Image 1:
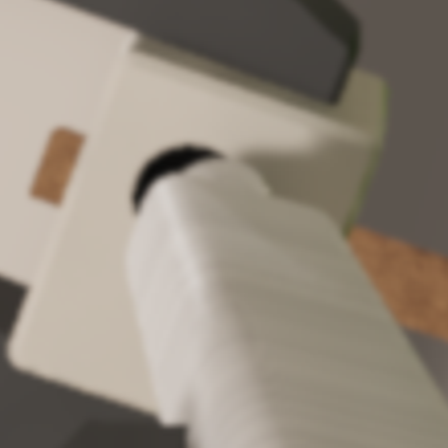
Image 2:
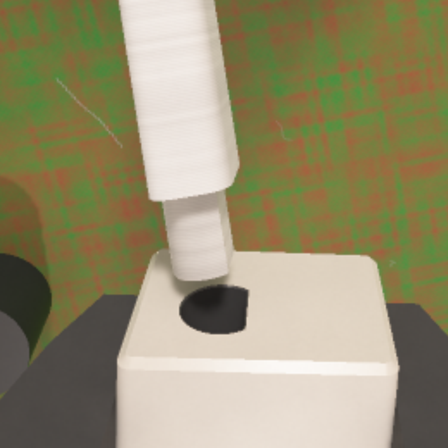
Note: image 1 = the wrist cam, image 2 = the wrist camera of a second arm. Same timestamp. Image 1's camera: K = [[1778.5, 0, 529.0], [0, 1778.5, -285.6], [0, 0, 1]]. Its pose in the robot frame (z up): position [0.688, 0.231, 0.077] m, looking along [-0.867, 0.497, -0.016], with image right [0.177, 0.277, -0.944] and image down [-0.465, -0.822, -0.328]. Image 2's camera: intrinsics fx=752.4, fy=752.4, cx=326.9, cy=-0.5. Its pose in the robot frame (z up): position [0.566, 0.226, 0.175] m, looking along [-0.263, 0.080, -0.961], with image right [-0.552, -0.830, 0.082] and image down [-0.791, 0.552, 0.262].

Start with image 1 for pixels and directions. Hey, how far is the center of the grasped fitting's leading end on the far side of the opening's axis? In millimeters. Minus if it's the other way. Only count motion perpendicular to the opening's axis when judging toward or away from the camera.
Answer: -1.7
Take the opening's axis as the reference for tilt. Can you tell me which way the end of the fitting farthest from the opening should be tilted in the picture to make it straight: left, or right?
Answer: Left
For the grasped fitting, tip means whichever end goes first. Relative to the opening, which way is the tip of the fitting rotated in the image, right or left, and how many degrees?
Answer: Left, 12 degrees
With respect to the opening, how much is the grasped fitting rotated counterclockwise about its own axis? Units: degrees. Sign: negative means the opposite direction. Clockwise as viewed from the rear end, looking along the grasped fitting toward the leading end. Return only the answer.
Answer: 0
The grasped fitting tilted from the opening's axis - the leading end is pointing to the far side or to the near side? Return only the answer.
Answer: Far side
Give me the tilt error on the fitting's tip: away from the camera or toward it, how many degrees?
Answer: Away from the camera, 12°
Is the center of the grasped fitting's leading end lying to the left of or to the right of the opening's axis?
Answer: Right
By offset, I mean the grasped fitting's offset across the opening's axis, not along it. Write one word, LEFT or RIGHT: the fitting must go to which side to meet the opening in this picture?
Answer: LEFT
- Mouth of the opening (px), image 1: [189, 198]
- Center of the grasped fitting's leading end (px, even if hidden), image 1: [217, 210]
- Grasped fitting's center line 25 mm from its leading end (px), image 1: [257, 305]
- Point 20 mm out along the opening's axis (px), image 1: [153, 302]
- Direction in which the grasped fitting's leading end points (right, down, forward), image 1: [-0.29, -0.03, 0.96]
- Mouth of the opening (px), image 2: [221, 308]
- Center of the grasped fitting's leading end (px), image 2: [210, 266]
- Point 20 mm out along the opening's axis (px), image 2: [227, 164]
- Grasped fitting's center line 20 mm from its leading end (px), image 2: [187, 118]
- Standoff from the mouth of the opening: 4.3 mm
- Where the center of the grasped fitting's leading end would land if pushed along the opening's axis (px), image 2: [209, 295]
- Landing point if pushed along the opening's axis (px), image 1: [223, 190]
